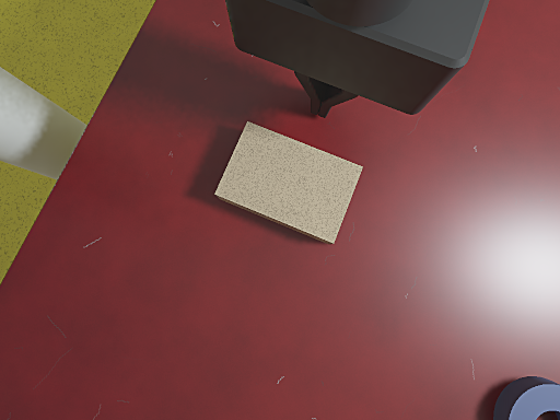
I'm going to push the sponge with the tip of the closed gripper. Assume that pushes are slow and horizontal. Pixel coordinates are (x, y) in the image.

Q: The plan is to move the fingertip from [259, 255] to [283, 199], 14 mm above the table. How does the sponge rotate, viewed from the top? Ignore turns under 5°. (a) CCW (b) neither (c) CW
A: b
